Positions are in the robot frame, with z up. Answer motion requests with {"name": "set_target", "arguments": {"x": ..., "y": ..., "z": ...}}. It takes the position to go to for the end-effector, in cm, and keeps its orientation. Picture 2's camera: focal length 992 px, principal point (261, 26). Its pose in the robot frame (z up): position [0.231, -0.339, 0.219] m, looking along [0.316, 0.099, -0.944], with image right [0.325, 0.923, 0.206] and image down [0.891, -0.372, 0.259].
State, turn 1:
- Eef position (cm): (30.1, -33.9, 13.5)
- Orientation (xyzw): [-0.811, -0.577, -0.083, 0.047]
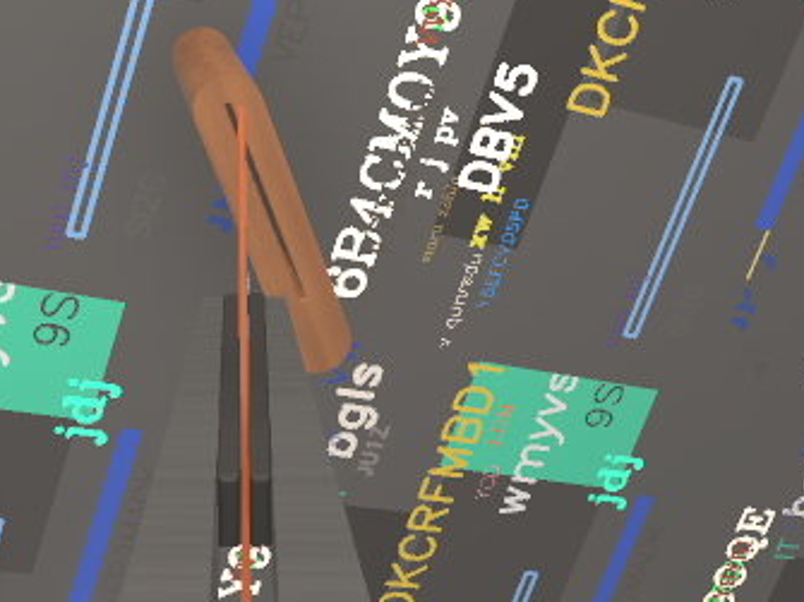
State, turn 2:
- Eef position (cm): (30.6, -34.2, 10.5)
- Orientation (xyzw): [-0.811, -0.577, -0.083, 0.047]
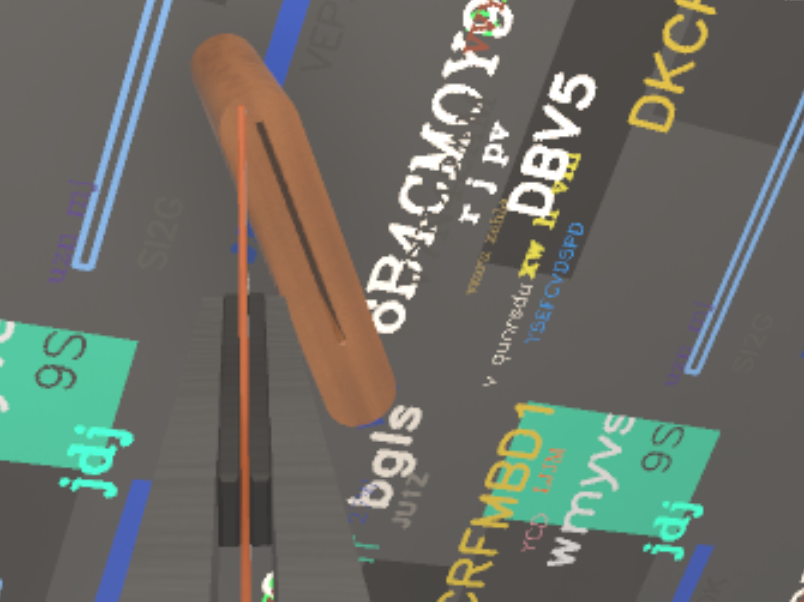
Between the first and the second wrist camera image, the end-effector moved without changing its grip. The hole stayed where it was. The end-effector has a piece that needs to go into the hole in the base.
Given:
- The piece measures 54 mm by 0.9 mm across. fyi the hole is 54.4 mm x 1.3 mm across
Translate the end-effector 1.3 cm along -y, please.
{"name": "set_target", "arguments": {"x": 30.6, "y": -35.5, "z": 10.5}}

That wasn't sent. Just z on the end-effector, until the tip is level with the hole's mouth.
{"name": "set_target", "arguments": {"x": 30.6, "y": -34.2, "z": 9.3}}
